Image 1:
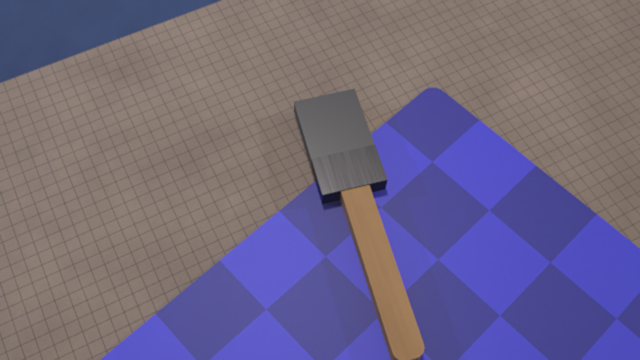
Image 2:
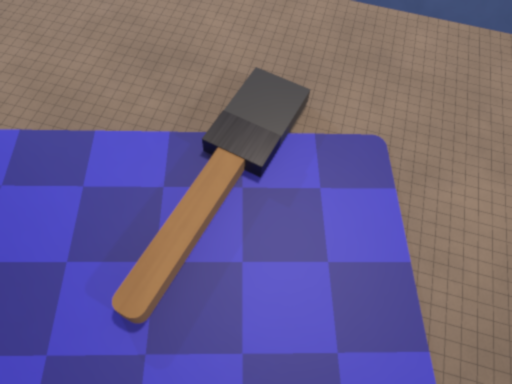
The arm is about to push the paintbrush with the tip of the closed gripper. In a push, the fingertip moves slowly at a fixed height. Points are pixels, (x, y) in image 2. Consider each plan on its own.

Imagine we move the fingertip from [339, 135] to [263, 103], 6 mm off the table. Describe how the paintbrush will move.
It slides, and turns counterclockwise by about 15° (seen from above).

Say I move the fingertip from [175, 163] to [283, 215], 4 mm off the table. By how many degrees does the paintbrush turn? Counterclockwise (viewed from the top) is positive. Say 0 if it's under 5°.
41

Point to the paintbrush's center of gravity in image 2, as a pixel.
[229, 161]

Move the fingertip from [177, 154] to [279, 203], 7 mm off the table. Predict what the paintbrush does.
It slides, and turns counterclockwise by about 35° (seen from above).

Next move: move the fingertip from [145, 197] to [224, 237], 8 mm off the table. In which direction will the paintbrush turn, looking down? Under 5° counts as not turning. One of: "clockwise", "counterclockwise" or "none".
counterclockwise

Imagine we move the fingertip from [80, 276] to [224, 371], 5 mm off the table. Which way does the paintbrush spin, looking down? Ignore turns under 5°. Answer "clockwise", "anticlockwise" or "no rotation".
anticlockwise

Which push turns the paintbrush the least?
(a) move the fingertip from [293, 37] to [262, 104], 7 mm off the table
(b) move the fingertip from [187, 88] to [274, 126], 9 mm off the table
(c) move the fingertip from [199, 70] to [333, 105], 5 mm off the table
(a)
